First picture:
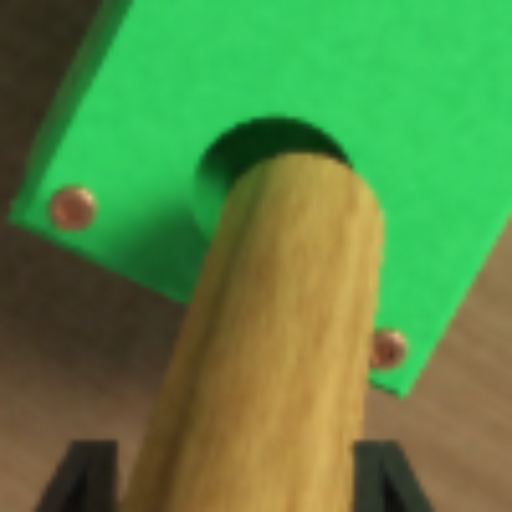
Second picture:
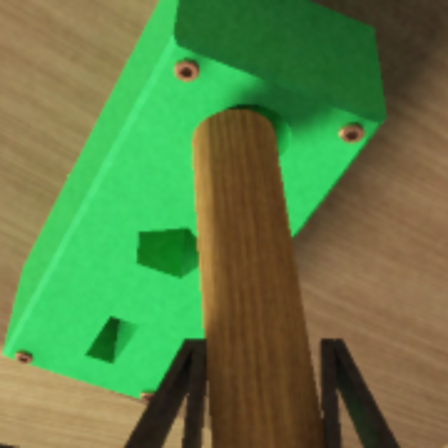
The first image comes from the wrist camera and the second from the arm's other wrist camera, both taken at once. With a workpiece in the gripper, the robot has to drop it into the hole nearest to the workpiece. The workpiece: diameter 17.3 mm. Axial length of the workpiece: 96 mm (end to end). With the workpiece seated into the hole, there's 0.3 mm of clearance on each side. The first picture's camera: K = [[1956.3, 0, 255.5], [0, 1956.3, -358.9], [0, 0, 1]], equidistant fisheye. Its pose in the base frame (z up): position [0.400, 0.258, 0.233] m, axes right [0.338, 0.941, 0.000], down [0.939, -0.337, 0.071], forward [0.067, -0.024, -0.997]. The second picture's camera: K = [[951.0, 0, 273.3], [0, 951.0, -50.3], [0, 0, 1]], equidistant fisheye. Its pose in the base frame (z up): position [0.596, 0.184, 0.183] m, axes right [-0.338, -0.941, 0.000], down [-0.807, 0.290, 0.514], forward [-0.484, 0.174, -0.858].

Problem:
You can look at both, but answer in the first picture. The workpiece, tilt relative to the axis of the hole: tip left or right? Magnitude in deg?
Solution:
Right, 6 degrees

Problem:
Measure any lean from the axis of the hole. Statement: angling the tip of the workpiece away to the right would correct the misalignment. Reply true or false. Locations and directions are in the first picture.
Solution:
false

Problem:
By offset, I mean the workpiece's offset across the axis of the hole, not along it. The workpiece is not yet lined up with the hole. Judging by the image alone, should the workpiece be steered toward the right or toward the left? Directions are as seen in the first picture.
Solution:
Toward the left

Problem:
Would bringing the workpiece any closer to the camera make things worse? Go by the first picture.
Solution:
No

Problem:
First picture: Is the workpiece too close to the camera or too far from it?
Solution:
Too far
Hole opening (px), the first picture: (274,194)
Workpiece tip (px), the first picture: (301,230)
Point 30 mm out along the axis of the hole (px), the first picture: (277,304)
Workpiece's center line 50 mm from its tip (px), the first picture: (251,449)
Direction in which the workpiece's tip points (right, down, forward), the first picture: [0.10, -0.08, 0.99]
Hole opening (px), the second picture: (248,136)
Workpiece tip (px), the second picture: (234,141)
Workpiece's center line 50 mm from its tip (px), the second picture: (255,336)
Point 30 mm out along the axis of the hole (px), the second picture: (245,242)
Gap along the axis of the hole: 4 mm
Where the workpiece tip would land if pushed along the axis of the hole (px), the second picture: (234,127)
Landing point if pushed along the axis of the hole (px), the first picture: (300,215)
